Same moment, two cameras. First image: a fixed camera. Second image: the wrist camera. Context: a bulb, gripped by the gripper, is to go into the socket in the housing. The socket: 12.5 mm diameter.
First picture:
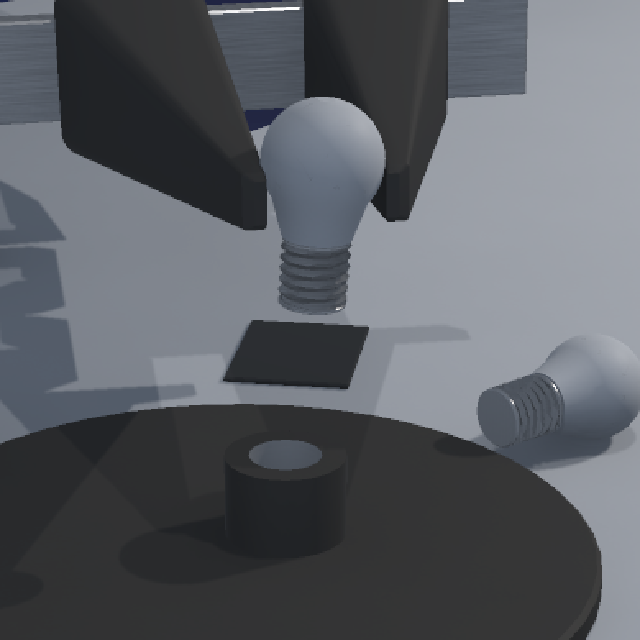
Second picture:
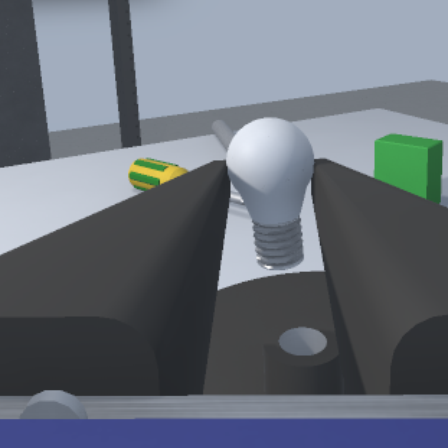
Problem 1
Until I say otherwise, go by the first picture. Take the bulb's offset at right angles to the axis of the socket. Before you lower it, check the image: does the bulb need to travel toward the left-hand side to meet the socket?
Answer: Yes
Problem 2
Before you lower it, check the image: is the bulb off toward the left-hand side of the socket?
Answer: No
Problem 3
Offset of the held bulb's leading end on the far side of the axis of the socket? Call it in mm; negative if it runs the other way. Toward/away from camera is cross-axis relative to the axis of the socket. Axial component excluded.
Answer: +5.3
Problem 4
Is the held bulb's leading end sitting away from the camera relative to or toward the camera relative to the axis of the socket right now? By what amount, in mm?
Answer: 5.3 mm away
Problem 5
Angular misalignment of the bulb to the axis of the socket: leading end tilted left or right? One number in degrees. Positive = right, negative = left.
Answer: -4
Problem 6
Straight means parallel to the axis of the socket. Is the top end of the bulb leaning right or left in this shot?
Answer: Right.
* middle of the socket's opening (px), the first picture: [285, 454]
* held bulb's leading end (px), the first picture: [311, 304]
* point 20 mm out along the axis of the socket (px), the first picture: [285, 345]
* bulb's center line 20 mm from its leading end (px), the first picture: [320, 190]
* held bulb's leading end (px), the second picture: [280, 259]
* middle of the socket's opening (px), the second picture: [302, 341]
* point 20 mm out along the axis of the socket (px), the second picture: [301, 271]
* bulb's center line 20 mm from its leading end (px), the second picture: [272, 182]
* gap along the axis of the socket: 25.5 mm
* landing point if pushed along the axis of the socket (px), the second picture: [283, 352]
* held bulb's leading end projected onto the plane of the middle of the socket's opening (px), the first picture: [311, 442]
